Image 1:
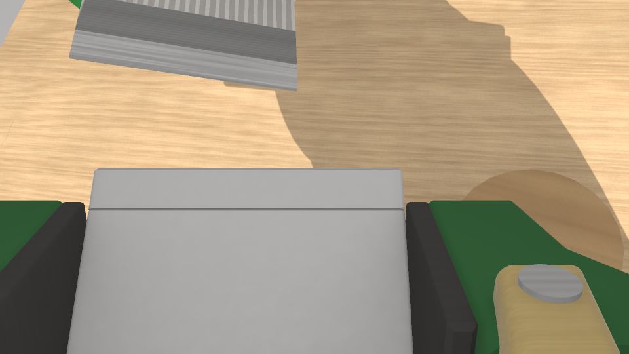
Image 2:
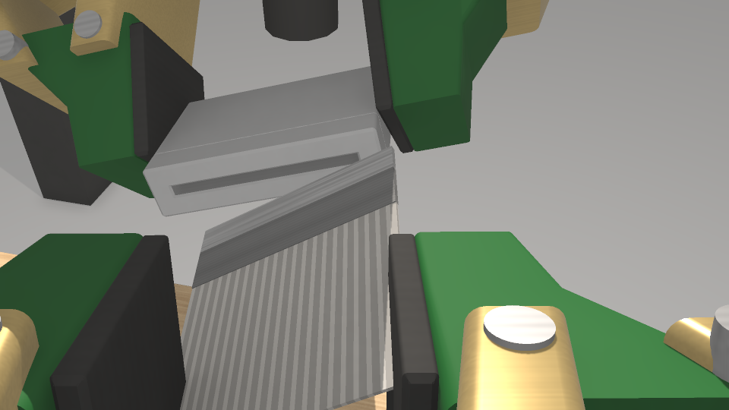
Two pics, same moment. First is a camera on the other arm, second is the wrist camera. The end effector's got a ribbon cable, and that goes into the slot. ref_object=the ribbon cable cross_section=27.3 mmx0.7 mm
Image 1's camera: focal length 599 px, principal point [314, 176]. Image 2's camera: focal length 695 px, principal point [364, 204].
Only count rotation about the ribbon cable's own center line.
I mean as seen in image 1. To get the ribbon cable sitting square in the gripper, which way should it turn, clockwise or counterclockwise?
counterclockwise
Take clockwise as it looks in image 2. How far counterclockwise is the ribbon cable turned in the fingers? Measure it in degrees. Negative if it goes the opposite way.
29
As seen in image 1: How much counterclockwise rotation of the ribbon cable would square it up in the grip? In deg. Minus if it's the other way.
29
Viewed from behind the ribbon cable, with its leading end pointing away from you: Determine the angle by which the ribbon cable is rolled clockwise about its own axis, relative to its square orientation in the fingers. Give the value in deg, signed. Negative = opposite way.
-29
